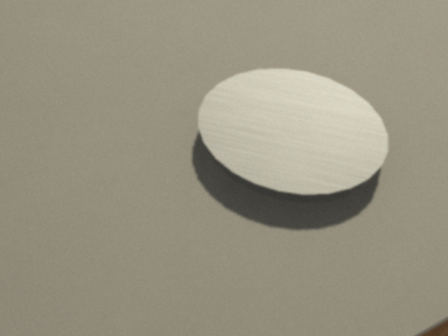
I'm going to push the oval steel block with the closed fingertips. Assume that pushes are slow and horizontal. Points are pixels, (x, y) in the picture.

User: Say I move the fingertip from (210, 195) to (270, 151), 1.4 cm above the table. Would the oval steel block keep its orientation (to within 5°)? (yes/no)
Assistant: yes
